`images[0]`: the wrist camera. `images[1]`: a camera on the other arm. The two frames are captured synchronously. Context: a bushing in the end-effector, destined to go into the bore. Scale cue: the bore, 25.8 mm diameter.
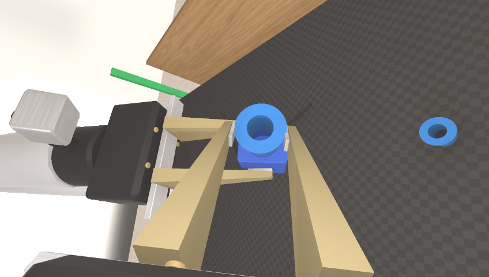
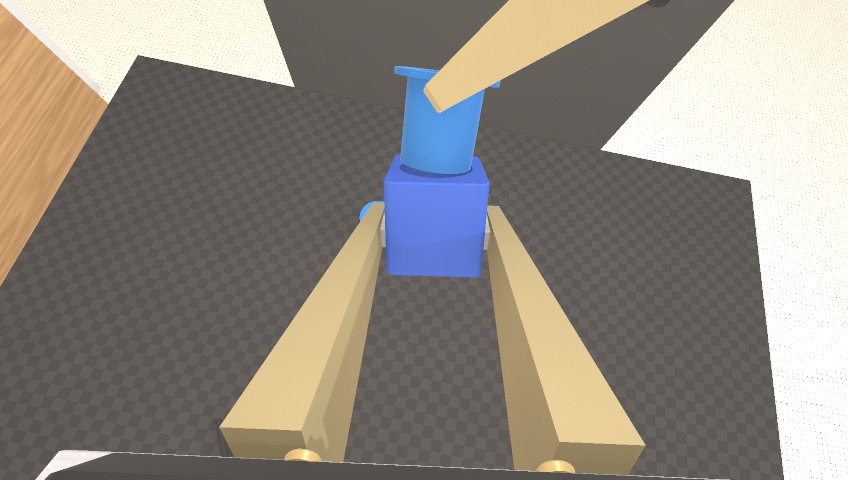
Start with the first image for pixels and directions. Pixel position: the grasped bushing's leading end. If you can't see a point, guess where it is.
(262, 140)
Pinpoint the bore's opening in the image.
(262, 141)
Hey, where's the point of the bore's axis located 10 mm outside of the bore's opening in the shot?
(261, 136)
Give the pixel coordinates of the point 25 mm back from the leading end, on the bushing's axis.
(260, 129)
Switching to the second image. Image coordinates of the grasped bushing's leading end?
(435, 163)
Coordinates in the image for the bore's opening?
(436, 167)
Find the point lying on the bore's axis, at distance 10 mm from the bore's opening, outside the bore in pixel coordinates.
(436, 138)
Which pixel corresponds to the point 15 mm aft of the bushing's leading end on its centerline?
(441, 119)
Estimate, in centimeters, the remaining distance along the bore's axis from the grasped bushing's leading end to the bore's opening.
0.1 cm
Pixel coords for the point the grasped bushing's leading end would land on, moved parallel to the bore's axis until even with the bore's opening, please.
(435, 167)
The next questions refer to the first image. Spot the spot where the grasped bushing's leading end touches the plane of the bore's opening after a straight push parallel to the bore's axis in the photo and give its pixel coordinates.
(262, 140)
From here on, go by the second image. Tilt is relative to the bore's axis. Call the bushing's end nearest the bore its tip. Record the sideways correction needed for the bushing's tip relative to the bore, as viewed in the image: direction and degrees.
Right, 6°
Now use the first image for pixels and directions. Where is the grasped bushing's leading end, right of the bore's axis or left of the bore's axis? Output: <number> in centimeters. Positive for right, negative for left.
0.0
